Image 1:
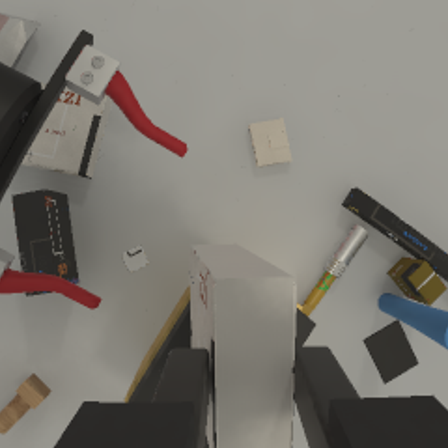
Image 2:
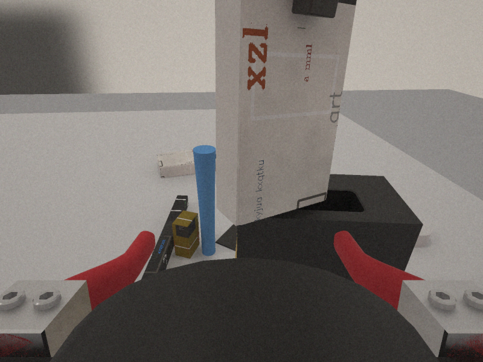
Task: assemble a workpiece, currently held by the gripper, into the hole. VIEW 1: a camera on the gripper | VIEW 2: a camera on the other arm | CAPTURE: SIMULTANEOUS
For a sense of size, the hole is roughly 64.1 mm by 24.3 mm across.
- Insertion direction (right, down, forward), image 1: [-0.04, -0.20, 0.98]
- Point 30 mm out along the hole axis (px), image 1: (213, 375)
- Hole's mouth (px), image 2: (307, 198)

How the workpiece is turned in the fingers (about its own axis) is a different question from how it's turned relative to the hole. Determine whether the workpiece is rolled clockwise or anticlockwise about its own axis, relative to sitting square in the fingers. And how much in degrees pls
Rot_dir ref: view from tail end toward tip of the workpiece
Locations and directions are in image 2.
0°
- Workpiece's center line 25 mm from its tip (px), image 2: (277, 162)
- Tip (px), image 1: (215, 311)
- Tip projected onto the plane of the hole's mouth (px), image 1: (214, 310)
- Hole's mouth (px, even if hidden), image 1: (212, 358)
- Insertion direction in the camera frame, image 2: [-0.03, 0.88, 0.48]

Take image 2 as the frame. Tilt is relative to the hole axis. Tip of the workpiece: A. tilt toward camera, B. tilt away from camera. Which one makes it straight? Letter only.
B
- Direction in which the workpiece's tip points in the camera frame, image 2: [-0.03, 0.92, 0.39]
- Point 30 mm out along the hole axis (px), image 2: (313, 152)

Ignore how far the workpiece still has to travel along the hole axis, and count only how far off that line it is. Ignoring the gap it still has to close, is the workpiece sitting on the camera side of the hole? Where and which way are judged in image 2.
Yes
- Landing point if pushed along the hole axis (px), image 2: (273, 207)
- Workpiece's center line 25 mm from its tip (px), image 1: (221, 323)

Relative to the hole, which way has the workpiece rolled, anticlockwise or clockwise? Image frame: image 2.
Anticlockwise

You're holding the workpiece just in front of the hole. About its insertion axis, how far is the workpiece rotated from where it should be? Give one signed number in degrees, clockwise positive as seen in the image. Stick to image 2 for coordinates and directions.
-33°
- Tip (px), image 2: (274, 203)
